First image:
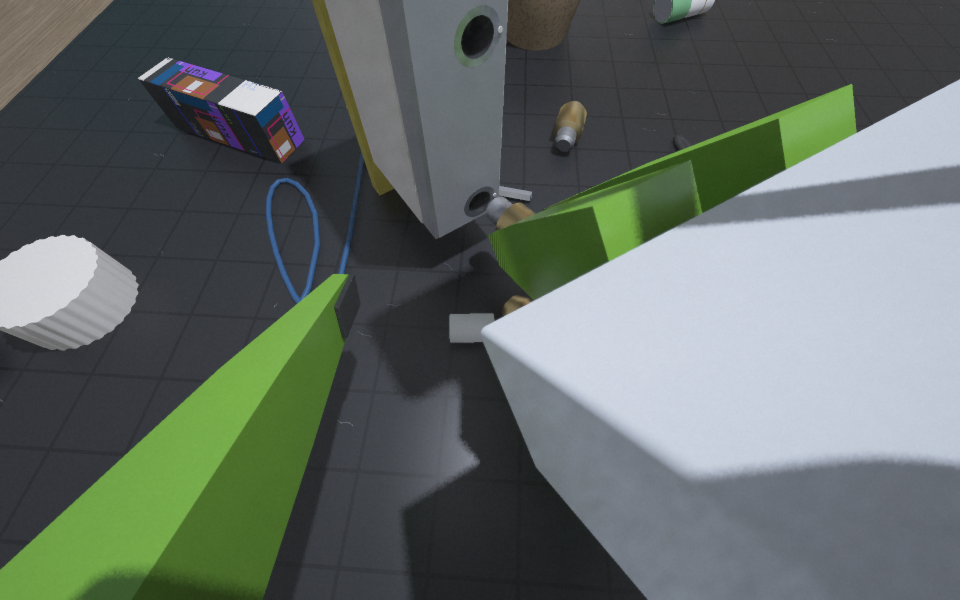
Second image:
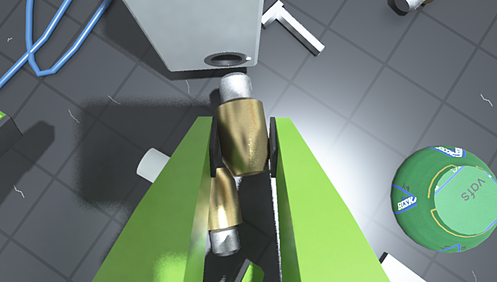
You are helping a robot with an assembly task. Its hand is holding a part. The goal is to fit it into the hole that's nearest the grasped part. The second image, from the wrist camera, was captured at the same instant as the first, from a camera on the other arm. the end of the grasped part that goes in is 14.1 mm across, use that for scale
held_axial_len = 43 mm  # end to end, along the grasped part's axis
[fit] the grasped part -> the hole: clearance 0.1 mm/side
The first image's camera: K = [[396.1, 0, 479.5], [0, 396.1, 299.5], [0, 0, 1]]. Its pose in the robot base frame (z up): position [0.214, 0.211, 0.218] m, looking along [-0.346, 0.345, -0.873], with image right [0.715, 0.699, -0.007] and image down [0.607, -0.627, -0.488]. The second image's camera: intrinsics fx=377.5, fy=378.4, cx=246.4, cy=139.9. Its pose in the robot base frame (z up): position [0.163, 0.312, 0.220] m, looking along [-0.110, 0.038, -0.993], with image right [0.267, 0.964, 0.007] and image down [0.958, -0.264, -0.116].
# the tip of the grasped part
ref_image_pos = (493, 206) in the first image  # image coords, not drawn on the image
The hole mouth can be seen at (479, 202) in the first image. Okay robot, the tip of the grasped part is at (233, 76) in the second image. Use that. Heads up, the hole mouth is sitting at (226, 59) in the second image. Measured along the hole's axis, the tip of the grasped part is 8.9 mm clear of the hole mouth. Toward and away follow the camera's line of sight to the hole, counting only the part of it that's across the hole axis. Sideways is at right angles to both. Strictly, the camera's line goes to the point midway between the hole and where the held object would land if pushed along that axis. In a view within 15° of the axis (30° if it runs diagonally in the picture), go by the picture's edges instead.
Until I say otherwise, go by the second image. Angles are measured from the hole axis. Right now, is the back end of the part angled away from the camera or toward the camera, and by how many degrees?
Toward the camera, 4 degrees

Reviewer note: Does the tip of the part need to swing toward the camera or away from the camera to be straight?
The tip needs to swing 4° toward the camera.

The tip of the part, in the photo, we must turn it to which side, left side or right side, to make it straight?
right

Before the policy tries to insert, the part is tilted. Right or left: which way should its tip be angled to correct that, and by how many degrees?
Right, 5 degrees

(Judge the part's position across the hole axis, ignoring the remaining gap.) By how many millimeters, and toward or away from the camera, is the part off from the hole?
3 mm toward the camera.

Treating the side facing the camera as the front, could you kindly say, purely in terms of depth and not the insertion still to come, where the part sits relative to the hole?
In front of it

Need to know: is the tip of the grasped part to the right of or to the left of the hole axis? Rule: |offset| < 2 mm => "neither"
right

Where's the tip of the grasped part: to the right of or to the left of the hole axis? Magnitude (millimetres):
3 mm right
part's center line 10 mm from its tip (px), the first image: (505, 216)
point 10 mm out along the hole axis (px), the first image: (490, 213)
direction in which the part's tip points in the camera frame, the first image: [-0.63, -0.63, 0.45]
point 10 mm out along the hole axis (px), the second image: (227, 81)
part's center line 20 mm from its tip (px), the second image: (240, 120)
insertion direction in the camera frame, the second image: [-0.07, -0.99, 0.12]
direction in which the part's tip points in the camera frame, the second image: [-0.16, -0.97, 0.19]
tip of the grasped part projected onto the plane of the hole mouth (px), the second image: (232, 57)
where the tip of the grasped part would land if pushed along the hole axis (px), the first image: (483, 195)

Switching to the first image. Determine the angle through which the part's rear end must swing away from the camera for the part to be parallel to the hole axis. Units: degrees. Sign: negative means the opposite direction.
+1

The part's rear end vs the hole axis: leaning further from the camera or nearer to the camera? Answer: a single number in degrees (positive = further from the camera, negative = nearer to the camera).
-1
